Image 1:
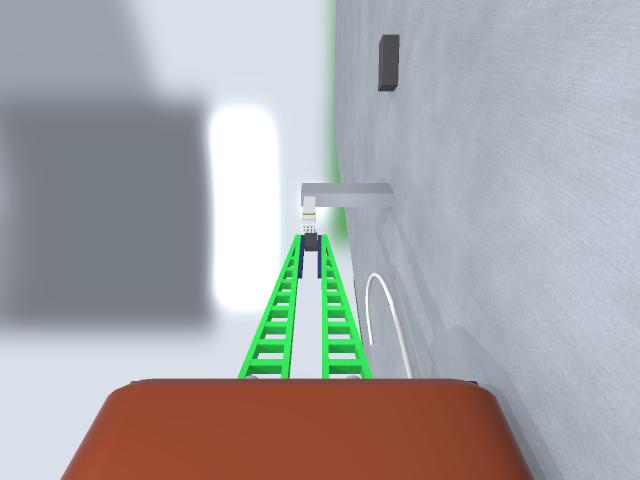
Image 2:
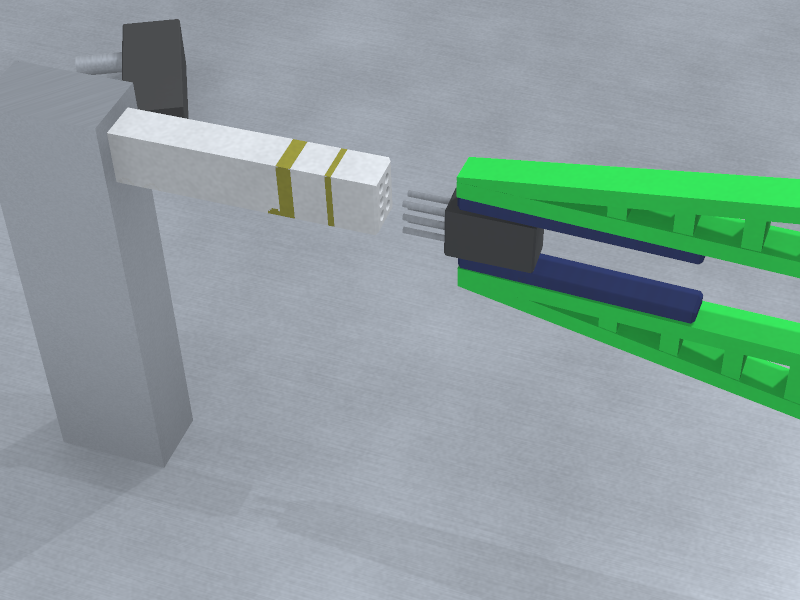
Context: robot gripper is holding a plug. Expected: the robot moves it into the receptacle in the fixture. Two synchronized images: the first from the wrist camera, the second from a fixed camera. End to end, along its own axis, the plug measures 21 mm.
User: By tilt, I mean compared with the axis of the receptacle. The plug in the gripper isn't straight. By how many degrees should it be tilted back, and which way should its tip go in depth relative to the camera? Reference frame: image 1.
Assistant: 2°, tip toward the camera

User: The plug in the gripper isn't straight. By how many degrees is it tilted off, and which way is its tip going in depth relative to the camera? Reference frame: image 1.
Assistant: 2°, tip away from the camera
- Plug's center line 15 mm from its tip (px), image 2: (502,231)
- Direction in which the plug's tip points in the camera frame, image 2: [-0.95, -0.21, 0.23]
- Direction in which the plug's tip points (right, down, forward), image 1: [-0.03, -0.53, 0.85]
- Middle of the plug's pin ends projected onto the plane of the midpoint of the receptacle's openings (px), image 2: (385,207)
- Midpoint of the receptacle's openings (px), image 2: (384,196)
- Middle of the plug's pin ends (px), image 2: (405,211)
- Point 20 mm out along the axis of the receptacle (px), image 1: (307,245)
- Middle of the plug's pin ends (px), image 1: (311,231)
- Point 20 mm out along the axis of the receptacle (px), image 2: (513,222)
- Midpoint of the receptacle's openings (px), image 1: (308,228)
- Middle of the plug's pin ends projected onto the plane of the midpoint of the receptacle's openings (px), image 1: (311,228)
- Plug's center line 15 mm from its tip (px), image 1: (311,243)
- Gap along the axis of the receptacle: 3.2 mm

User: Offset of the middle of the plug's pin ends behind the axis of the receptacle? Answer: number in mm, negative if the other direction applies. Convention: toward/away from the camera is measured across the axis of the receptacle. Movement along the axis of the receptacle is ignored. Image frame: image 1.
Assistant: -0.4
